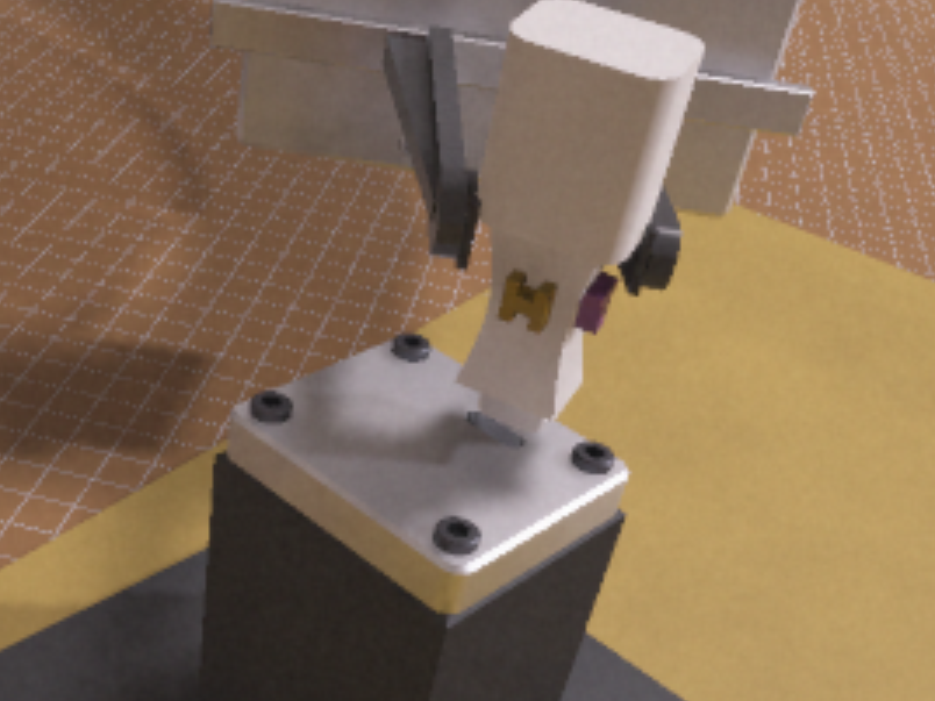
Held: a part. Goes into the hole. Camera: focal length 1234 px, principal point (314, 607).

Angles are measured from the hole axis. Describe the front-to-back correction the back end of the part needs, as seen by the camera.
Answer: Leaning away from the camera
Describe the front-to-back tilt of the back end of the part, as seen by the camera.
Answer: Leaning toward the camera
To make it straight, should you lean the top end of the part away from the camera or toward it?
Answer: away
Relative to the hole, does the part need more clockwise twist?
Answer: Yes.
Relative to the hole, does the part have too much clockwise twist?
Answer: No.
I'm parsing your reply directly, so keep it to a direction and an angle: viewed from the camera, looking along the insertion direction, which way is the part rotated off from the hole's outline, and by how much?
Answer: counterclockwise 17°
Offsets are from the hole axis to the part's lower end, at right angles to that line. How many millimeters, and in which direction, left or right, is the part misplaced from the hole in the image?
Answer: 2 mm, right
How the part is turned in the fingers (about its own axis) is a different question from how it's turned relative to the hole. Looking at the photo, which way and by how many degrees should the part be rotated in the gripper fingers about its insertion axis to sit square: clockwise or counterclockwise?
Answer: counterclockwise, 25°
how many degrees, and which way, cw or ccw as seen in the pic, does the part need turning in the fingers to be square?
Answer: 25° ccw
